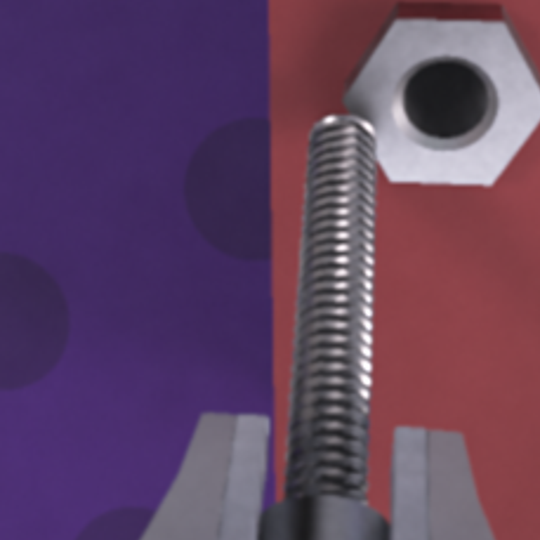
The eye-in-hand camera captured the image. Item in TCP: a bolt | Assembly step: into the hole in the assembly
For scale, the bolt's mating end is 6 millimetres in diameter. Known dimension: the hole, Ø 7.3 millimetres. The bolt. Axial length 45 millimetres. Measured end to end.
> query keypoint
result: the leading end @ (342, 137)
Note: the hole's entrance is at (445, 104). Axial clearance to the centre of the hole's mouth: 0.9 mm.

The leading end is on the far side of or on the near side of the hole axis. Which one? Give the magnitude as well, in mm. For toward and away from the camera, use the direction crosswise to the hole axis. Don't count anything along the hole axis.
3 mm to the far side
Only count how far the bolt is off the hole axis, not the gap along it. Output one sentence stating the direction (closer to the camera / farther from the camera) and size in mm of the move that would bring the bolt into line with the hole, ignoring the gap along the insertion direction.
Move it 3 mm closer to the camera.
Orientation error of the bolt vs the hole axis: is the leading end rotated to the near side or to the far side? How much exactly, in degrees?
16° to the near side
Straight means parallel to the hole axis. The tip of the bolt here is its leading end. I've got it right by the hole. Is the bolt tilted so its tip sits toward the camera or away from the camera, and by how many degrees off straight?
Tip toward the camera, 16°
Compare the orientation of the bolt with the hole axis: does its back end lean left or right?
right
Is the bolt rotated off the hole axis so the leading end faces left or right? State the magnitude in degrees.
2° left
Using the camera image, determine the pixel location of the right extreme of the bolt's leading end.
(376, 138)
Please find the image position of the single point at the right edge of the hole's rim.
(488, 107)
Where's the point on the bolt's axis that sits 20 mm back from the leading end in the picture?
(334, 316)
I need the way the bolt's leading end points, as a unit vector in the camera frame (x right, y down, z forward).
[0.07, -0.73, 0.67]
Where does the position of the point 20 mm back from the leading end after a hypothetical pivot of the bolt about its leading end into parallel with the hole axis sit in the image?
(326, 260)
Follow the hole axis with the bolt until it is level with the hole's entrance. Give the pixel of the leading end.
(343, 132)
